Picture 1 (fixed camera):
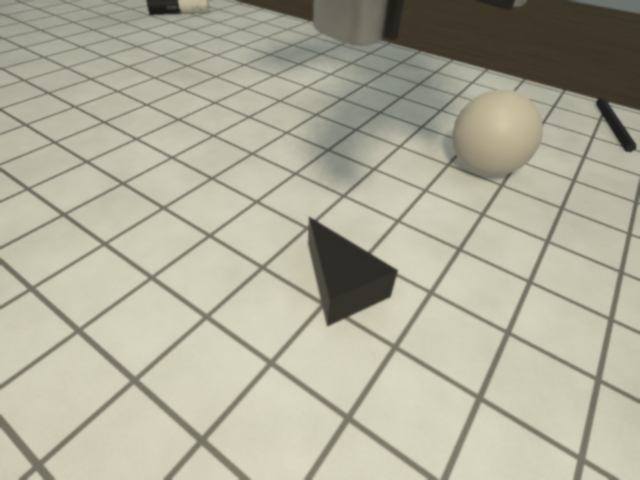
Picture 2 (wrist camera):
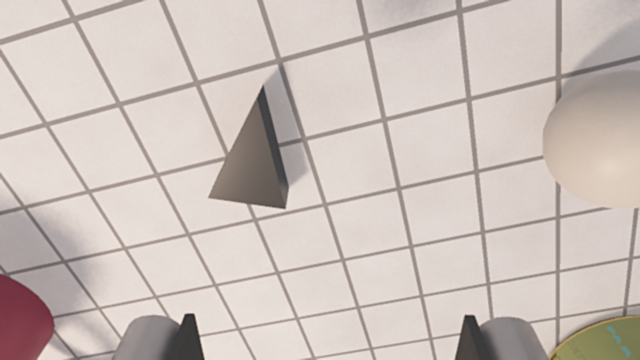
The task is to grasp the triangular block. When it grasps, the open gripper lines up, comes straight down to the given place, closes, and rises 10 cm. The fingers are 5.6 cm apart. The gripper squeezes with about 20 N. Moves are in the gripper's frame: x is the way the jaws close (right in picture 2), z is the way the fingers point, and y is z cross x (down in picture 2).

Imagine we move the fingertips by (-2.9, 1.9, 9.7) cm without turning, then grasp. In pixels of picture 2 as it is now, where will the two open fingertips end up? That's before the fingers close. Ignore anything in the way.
(200, 191) and (327, 191)

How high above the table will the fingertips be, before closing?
1.0 cm

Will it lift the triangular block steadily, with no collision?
Yes
